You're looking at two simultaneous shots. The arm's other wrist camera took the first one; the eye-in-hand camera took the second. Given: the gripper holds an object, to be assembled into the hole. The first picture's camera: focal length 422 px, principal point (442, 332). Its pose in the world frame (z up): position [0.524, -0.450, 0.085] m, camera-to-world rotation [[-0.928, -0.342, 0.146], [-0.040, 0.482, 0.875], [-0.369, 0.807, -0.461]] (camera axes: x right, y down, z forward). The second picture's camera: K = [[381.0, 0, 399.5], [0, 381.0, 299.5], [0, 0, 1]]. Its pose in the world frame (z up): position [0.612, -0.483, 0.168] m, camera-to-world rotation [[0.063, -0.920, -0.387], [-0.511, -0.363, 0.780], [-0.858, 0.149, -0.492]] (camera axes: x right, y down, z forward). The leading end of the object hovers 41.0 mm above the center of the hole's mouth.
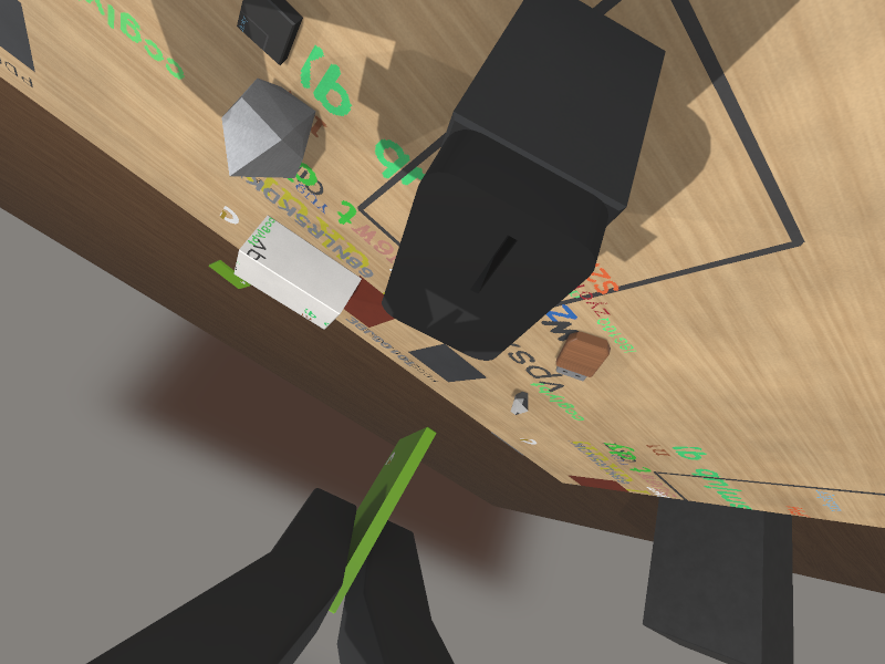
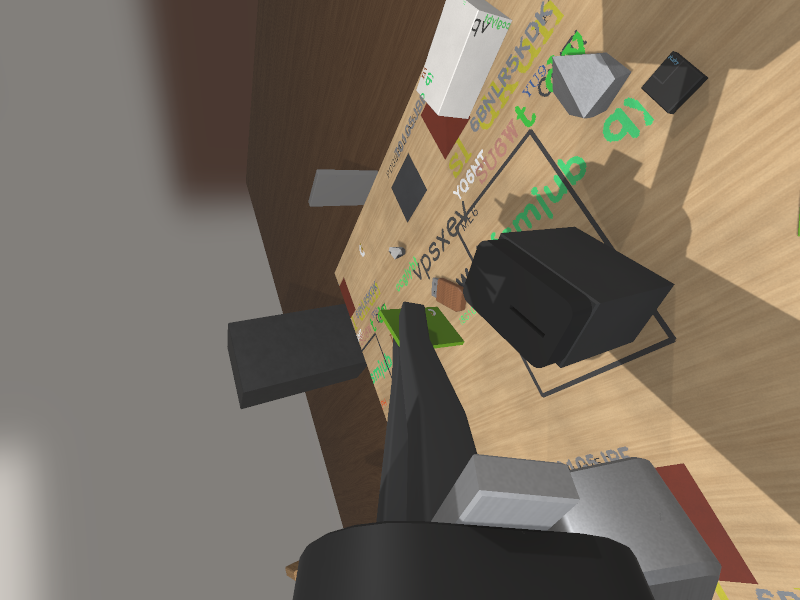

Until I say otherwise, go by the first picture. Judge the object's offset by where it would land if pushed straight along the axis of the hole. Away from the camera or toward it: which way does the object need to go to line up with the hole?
toward

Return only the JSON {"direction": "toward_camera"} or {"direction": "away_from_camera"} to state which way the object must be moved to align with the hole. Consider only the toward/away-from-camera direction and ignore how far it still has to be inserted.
{"direction": "toward_camera"}

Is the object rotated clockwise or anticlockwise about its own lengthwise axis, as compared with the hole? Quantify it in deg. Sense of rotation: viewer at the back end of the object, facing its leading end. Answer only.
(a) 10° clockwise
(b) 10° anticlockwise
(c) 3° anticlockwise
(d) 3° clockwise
d

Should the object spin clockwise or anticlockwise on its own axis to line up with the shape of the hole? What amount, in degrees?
anticlockwise, 3°

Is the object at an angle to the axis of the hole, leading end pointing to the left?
no

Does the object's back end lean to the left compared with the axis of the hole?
yes
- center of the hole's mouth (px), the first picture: (491, 267)
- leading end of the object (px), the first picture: (416, 435)
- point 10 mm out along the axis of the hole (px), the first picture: (477, 300)
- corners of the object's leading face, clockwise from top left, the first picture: (399, 438), (427, 426), (436, 432), (407, 443)
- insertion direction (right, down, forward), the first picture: [0.37, -0.81, 0.46]
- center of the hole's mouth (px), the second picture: (526, 320)
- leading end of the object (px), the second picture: (449, 324)
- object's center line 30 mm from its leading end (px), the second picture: (394, 329)
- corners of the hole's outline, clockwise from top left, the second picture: (510, 304), (545, 334), (543, 338), (509, 308)
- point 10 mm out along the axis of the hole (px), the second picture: (511, 324)
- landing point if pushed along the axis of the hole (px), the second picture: (513, 310)
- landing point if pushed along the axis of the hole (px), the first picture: (480, 288)

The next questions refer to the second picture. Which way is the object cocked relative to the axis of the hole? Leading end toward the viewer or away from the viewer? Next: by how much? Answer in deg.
away, 4°

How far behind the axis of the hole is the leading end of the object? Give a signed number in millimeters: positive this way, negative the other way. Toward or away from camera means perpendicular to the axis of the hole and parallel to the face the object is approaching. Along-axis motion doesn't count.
6.8

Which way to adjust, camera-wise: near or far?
Near.
